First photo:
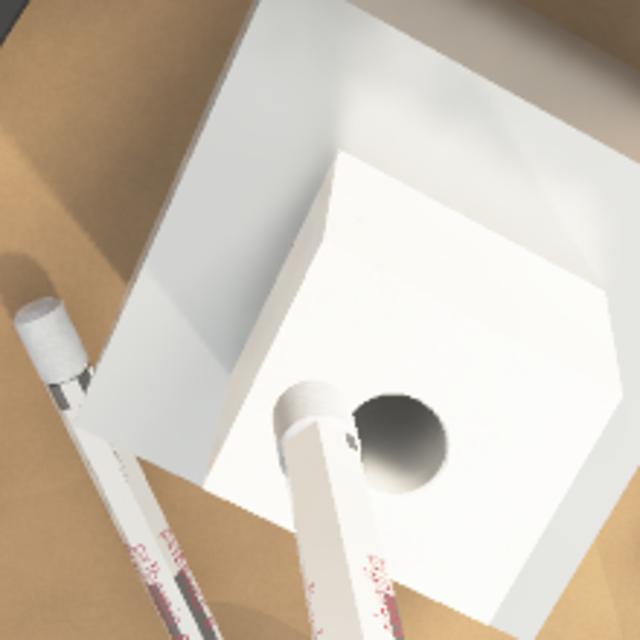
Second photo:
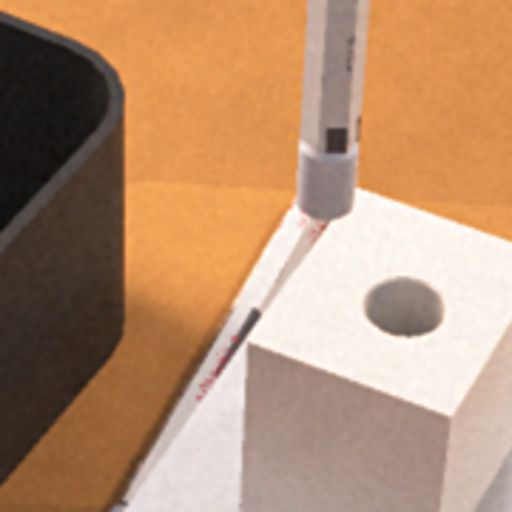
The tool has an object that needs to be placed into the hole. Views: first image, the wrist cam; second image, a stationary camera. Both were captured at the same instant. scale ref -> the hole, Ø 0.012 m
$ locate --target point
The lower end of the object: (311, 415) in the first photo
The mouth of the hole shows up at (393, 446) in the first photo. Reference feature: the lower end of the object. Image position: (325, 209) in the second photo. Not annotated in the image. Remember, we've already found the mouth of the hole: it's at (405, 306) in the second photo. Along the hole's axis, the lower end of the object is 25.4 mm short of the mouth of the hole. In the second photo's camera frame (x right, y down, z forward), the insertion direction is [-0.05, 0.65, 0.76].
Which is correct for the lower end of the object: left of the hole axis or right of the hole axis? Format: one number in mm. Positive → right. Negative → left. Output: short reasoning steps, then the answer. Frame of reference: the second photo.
Leading end at (325, 209), hole at (405, 306)
Gap along the axis ≈ 25.4 mm
Pushed straight in, it lands at (315, 342)
Its miss has a component of 86.3 px left
Scale that way ≈ 6.95 px/mm
Offset = 86.3 / 6.95 = 12.4 mm
=> -12.4
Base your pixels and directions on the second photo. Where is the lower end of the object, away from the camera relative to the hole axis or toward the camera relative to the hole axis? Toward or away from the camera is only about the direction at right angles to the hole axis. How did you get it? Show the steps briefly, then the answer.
The second photo: leading end at (325, 209), hole at (405, 306)
The first photo: leading end at (311, 415), hole at (393, 446)
Let g be the gap along the axis, d the offset away from the second photo's camera, and s the offset to the right in the second photo
s ≈ -12.4 mm
In the second photo it looks 12.0 mm out along the axis: 0.72 g + 0.69 d + 0.01 s = 12.0
In the first photo it looks -8.4 mm across the axis (right is positive): 1.0 d - 0.04 s = -8.4
Solving: g = 25.4 mm, d = -8.9 mm
=> Toward
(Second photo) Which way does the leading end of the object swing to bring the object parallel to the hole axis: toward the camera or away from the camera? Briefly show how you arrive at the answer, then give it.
If it were straight, the object would be seen about 48° from end-on
It's seen about 56° from end-on
Its tail end leans 56 - 48 = 8° away from the camera, so its leading end points toward the camera
=> Away
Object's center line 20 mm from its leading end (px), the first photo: (328, 495)
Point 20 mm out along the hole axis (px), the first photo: (389, 518)
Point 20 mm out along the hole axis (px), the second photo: (415, 203)
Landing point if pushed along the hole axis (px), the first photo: (324, 329)
